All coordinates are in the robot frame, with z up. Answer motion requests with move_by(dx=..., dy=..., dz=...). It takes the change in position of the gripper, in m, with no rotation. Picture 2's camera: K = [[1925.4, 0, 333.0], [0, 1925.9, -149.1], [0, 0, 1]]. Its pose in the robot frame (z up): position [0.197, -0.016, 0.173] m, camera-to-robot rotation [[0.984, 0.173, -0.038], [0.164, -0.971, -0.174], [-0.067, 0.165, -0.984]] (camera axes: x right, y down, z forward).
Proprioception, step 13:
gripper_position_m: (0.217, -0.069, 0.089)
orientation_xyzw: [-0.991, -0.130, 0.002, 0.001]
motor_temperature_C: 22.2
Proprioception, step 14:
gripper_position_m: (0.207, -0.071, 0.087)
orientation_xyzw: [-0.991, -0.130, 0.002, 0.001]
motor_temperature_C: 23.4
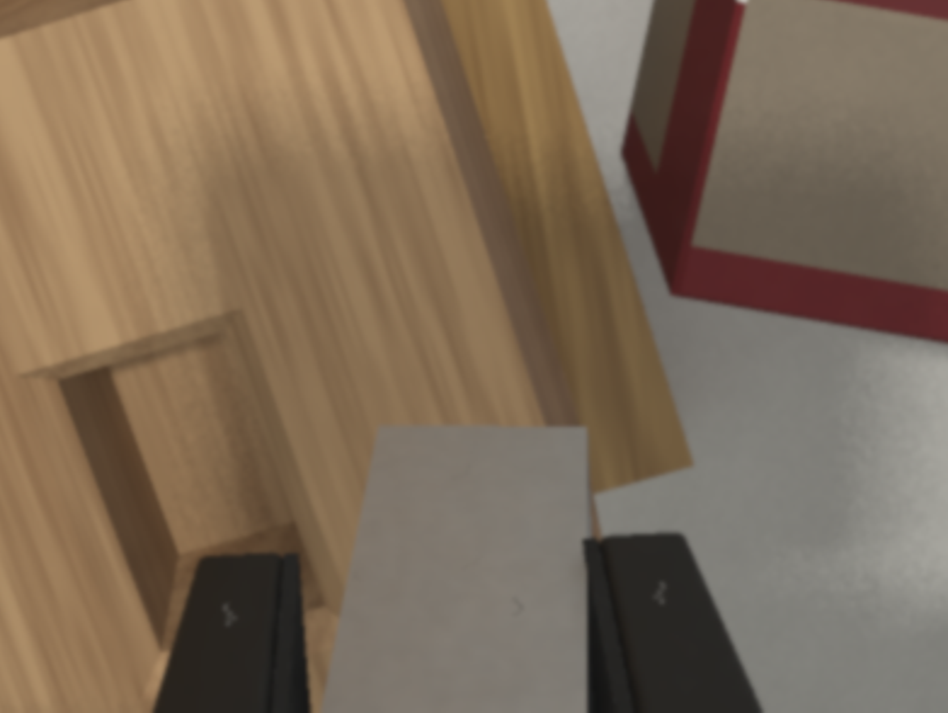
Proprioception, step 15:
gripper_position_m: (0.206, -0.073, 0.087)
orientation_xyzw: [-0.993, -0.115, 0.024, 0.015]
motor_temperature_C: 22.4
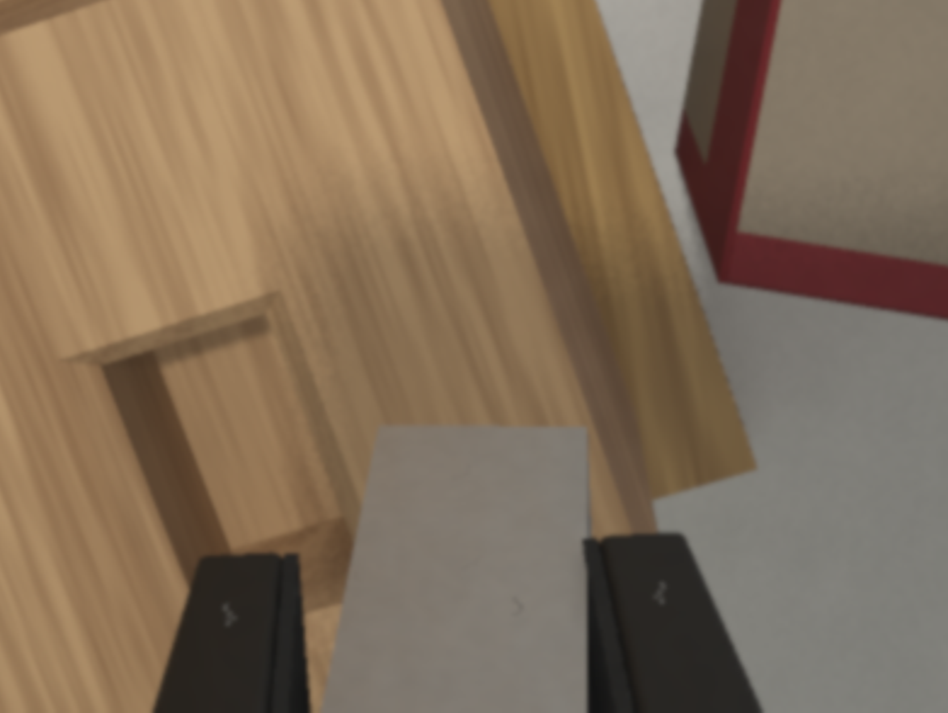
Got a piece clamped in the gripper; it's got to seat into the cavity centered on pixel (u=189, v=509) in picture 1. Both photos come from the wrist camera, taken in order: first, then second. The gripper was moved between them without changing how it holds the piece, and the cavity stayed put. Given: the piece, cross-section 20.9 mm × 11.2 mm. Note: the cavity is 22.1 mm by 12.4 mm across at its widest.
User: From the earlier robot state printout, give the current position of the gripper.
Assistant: (0.206, -0.073, 0.087)
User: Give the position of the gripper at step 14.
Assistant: (0.207, -0.071, 0.087)
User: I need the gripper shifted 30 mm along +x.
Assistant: move_by(dx=0.030, dy=0.000, dz=0.000)
